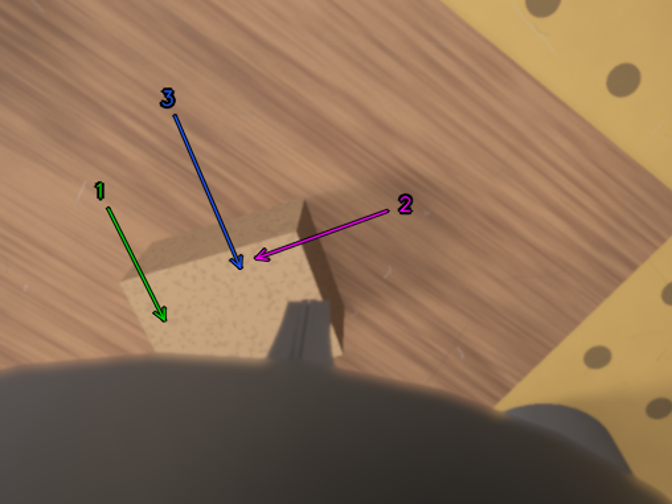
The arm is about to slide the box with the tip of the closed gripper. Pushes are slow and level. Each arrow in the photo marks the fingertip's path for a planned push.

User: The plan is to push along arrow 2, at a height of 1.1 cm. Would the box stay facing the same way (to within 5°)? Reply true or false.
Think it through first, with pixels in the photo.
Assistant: The push goes from (387, 210) to (256, 258).
In the photo, it goes mostly left.
The center of mass is at (242, 295). Projected to the push's height, it's at (245, 288).
The push's line passes above the center of mass.
Pushing left, above the center of mass, turns it counterclockwise.
Answer: false
